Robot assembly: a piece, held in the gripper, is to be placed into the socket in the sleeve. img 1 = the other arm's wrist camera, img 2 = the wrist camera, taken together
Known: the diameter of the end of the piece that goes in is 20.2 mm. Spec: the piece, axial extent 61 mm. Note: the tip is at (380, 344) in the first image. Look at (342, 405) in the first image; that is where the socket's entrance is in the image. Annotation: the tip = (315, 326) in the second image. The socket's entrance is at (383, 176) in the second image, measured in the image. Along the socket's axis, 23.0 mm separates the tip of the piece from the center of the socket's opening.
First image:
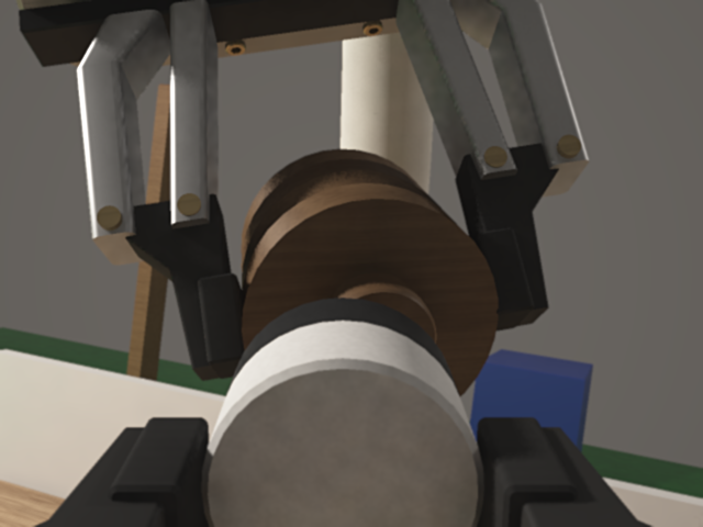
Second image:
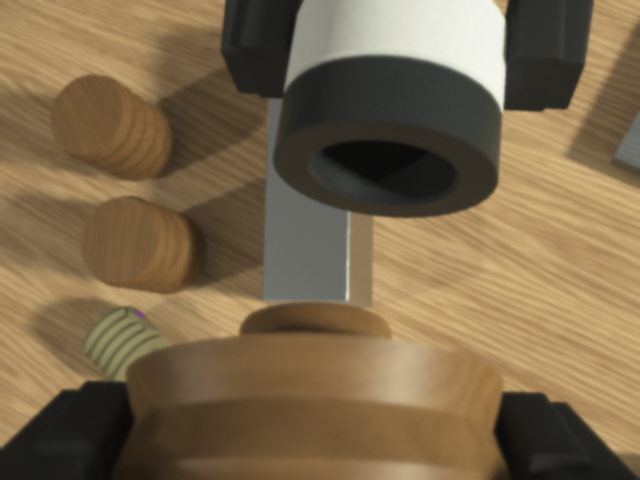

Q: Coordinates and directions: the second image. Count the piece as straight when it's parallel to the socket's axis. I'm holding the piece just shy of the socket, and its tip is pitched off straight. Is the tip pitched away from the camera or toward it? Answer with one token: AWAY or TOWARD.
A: AWAY
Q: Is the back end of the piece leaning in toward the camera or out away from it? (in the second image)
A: toward
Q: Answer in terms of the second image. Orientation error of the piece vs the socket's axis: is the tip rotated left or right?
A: Left
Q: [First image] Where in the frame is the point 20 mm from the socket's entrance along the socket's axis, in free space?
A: (342, 355)
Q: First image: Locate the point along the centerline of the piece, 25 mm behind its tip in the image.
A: (359, 292)
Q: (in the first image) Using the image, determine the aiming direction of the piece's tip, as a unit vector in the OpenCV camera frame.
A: [0.13, 0.33, -0.94]
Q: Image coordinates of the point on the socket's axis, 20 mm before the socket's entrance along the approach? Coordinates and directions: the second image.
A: (367, 311)
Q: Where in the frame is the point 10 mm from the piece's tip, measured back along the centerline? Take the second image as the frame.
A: (313, 402)
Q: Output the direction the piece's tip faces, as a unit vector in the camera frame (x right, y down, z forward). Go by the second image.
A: [0.03, -0.91, 0.42]
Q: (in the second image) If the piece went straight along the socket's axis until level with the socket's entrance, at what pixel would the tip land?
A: (337, 170)
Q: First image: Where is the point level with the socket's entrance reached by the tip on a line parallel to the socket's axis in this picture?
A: (388, 399)
